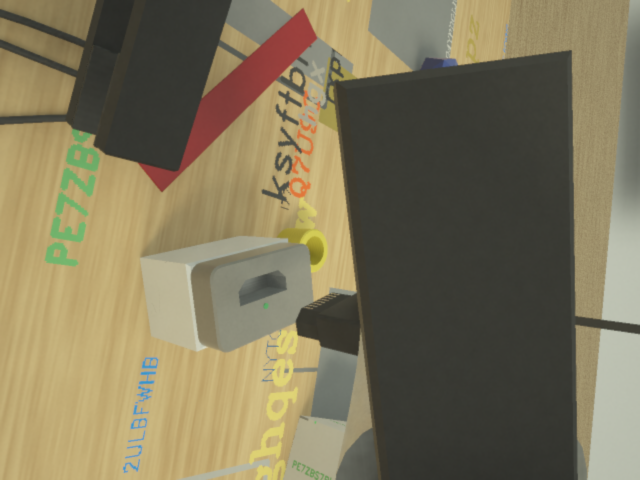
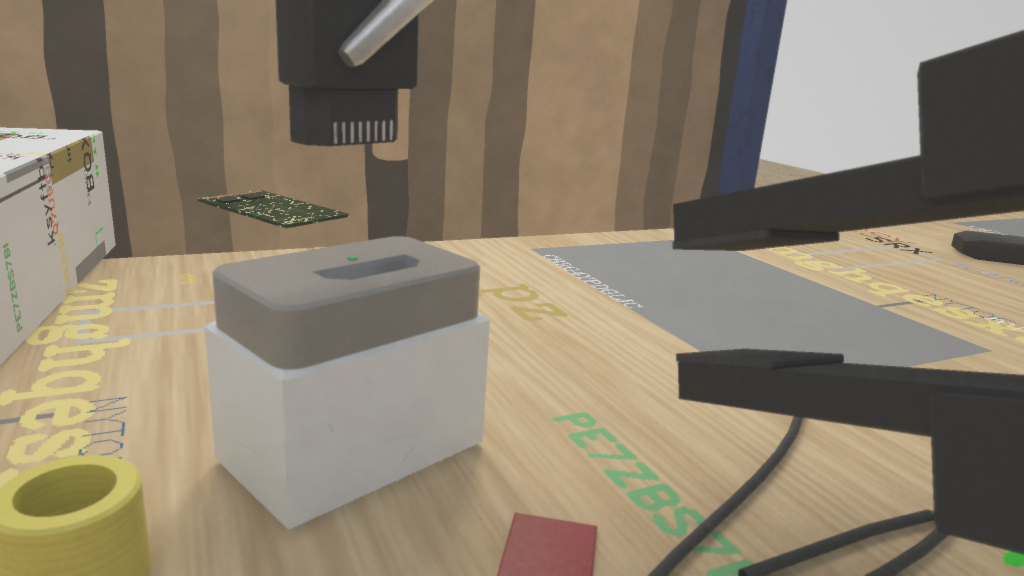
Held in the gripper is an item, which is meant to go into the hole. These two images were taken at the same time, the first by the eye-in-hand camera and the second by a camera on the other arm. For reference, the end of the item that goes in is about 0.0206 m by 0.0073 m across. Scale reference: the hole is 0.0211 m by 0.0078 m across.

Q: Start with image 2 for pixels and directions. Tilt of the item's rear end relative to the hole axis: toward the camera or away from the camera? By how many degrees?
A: 0°

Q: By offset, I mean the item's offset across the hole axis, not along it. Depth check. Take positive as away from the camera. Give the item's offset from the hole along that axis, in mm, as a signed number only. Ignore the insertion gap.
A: +4.0

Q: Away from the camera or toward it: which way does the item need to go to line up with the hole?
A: toward

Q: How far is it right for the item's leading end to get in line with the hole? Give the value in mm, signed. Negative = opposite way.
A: 3.8

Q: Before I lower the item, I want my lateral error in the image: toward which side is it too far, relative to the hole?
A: The left.

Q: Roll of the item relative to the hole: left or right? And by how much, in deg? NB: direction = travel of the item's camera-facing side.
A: Right, 4°
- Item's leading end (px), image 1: (318, 311)
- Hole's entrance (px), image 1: (263, 286)
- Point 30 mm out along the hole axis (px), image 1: (333, 297)
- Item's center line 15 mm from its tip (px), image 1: (357, 318)
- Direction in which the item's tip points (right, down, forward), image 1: [-0.75, -0.05, 0.65]
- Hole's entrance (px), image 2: (372, 267)
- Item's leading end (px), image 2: (351, 141)
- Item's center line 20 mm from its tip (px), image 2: (350, 25)
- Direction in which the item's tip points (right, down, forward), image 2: [-0.06, 0.95, 0.32]
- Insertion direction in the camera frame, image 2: [-0.06, 0.95, 0.32]
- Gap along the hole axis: 22.7 mm
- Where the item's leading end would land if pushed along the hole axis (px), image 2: (352, 261)
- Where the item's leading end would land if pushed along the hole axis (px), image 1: (267, 301)

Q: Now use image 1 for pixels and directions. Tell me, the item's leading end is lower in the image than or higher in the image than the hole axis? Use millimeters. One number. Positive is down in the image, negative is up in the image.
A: 4.7

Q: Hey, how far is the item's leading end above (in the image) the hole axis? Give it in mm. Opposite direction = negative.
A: -4.7
